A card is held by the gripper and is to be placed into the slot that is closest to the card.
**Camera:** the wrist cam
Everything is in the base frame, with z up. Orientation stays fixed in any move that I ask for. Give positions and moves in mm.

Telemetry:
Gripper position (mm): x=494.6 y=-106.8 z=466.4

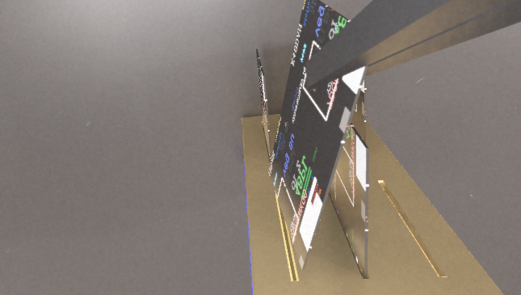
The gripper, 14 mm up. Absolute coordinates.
x=494.6 y=-106.8 z=480.4
